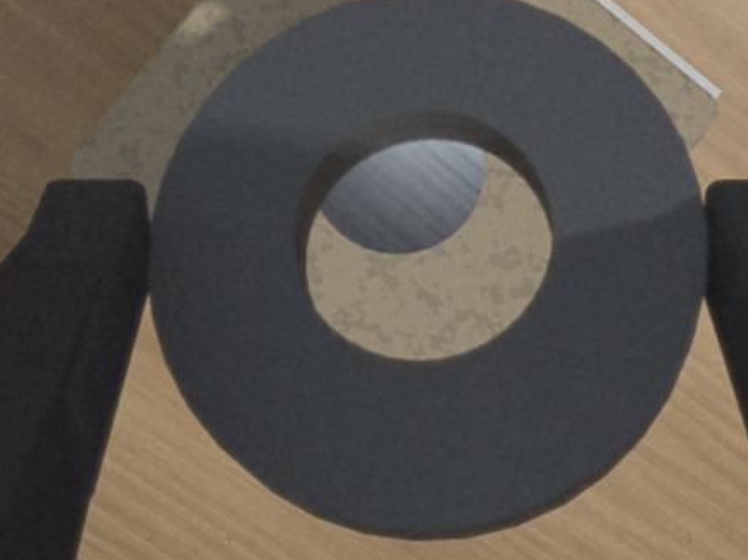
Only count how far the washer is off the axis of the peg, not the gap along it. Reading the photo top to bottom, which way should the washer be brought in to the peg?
Toward the top
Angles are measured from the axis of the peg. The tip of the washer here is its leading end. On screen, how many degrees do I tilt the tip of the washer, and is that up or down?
31°, up
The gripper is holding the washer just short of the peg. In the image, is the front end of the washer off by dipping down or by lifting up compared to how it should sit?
down
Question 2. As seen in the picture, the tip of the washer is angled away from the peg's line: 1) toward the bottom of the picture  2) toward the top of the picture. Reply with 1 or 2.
1
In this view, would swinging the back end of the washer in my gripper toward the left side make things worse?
Yes
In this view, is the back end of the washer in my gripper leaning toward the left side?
Yes
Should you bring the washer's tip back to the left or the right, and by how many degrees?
The left, 3°
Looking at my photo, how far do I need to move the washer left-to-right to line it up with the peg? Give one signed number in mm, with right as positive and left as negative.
-5 mm
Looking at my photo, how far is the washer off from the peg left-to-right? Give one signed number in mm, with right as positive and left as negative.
+5 mm
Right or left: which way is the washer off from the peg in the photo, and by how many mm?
Right, 5 mm
